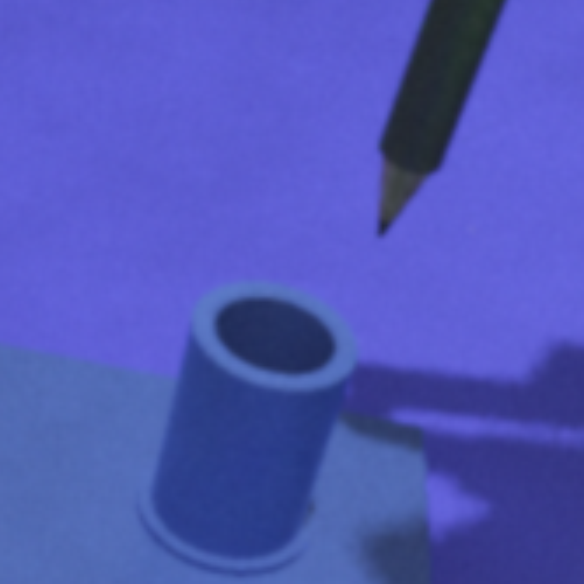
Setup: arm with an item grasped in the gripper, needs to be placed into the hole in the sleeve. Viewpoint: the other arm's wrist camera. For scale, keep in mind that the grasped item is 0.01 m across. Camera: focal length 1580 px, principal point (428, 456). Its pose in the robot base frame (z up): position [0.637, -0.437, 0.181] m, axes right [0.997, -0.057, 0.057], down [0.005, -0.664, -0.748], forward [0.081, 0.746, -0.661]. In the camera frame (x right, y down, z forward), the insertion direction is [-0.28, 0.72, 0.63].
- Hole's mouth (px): (276, 331)
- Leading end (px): (379, 236)
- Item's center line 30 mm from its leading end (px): (443, 66)
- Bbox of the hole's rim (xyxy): [215, 293, 336, 372]
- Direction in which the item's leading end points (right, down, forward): [-0.32, 0.70, 0.64]
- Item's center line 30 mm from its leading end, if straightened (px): (435, 62)

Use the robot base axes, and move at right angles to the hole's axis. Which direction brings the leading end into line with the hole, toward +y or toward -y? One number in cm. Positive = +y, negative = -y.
-2.44

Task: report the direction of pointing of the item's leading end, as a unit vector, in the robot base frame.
[-0.26, 0.02, -0.96]

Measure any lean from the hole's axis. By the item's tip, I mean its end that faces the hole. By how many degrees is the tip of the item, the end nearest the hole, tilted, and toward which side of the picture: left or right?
2° to the left

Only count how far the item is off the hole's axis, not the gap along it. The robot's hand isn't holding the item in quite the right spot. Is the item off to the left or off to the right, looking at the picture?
It's off to the right.

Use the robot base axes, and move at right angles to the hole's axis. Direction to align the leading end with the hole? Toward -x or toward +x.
-x

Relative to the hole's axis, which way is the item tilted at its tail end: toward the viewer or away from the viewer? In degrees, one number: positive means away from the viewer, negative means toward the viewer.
-1

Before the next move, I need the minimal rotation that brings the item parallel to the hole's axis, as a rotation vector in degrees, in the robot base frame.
[-1, -2, 0]

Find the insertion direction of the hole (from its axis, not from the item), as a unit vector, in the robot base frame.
[-0.22, 0.00, -0.97]

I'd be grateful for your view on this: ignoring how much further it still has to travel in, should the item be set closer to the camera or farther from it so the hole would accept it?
closer

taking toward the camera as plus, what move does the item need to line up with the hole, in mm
+26.6 mm
